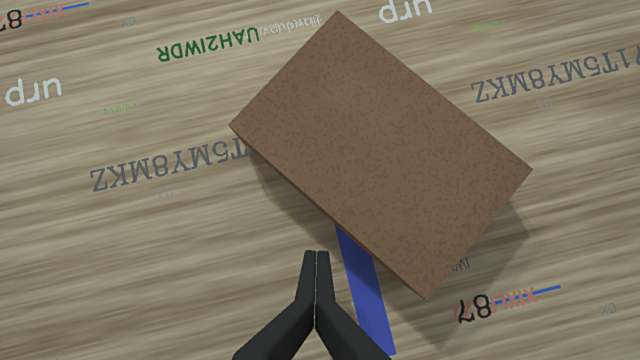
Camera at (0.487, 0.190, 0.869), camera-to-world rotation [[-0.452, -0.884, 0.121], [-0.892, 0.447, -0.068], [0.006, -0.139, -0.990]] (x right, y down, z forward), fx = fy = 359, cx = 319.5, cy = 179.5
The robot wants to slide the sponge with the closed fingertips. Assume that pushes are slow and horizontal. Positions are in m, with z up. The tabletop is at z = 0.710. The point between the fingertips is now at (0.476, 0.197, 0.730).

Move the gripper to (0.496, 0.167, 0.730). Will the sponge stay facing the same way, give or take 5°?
Yes.

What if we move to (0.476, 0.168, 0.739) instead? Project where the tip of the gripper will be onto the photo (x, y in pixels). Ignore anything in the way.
(386, 231)

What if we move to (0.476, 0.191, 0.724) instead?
(327, 257)

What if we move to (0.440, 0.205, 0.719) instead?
(338, 354)
